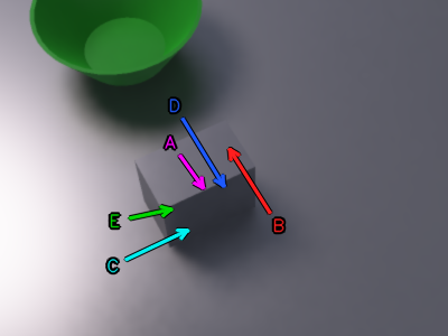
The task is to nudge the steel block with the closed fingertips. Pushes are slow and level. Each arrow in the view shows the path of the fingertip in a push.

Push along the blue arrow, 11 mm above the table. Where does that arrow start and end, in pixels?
From [182, 118] to [223, 185]

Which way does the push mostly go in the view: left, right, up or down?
down

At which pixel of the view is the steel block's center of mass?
[197, 184]

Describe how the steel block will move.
It slides, and turns clockwise by about 35° (seen from above).
